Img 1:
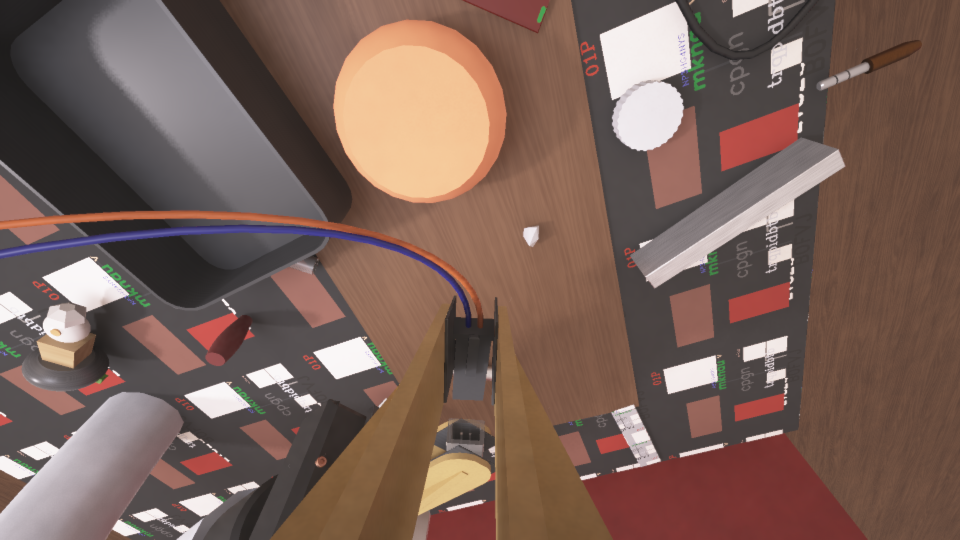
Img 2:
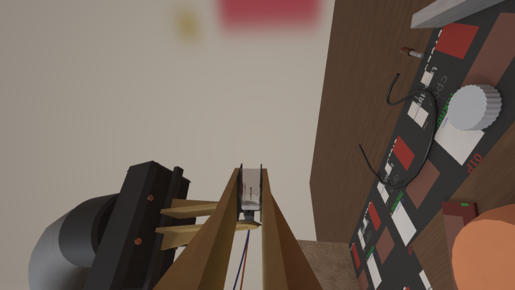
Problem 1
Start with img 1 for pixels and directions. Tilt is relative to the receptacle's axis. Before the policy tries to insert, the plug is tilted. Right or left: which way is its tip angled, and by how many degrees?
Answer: Left, 2.2 degrees
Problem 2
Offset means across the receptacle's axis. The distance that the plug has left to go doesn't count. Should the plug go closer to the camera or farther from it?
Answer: Farther
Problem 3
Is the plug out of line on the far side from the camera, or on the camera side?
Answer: On the camera side, 1.9 mm.
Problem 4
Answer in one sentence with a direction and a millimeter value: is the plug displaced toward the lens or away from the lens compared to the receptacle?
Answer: It is displaced 1.9 mm toward the lens.
